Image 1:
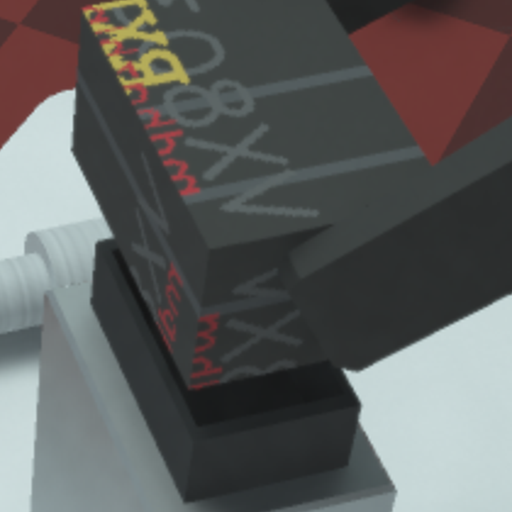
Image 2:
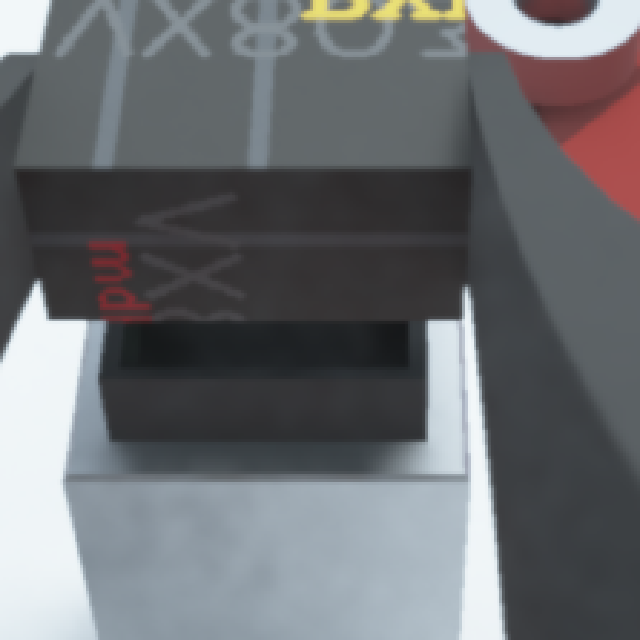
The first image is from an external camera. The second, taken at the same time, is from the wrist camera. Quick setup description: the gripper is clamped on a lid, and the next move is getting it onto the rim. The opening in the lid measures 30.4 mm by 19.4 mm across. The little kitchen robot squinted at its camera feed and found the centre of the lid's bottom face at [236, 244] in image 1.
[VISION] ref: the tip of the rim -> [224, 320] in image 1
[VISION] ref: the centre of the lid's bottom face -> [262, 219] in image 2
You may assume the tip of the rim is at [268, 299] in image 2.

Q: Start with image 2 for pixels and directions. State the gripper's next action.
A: It's lined up and straight, so push it straight on.
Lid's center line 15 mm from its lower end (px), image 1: [255, 126]
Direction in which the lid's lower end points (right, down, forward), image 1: [0.00, 0.64, 0.77]
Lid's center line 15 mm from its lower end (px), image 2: [253, 93]
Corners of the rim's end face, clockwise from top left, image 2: [119, 226], [425, 226], [429, 378], [97, 378]
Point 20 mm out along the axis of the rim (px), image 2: [257, 143]
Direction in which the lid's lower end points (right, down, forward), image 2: [0.00, 0.72, 0.70]
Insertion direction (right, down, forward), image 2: [0.00, 0.72, 0.70]
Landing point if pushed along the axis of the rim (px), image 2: [268, 299]
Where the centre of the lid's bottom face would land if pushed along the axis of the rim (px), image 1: [224, 320]
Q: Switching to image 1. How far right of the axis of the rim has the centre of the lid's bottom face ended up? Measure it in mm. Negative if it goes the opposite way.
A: 0
